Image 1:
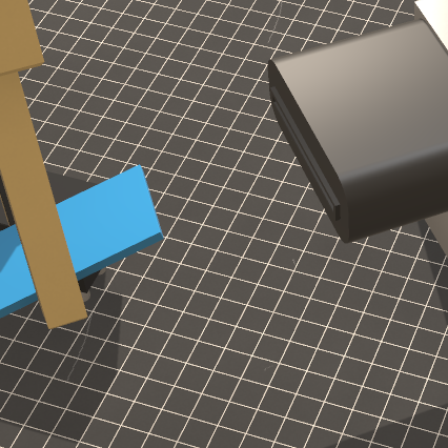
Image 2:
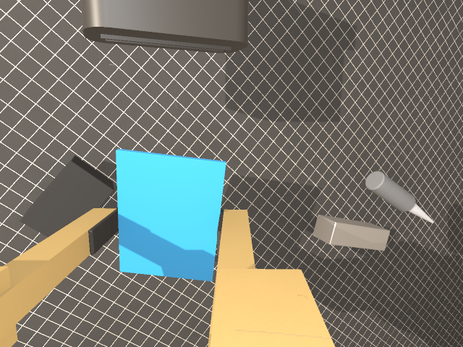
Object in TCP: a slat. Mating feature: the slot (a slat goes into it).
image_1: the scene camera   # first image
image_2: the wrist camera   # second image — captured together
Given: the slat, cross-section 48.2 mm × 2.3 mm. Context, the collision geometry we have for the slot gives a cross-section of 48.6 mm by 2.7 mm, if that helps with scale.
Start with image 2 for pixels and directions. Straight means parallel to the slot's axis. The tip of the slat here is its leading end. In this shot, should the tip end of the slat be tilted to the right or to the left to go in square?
It should be tilted to the left.

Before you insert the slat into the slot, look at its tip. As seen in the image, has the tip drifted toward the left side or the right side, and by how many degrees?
The right side, 4 degrees

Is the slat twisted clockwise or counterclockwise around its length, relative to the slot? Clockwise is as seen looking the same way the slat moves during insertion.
counterclockwise

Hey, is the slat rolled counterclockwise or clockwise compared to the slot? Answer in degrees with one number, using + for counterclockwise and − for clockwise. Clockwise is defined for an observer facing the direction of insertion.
23

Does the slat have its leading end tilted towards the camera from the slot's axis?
yes

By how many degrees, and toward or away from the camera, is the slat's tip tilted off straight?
14 degrees, toward the camera.

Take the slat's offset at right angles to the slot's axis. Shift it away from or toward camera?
Toward

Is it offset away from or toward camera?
Away
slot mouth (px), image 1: (301, 152)
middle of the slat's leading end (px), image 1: (151, 199)
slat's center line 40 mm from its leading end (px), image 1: (21, 262)
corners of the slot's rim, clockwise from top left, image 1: (272, 95), (332, 205), (333, 212), (272, 102)
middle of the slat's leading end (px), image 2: (171, 155)
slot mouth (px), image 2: (169, 46)
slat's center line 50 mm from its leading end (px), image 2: (167, 248)
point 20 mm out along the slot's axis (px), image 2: (170, 96)
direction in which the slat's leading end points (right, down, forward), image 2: [0.12, -0.91, -0.40]
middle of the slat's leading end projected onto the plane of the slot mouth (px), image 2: (168, 46)
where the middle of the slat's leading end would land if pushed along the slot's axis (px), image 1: (301, 155)
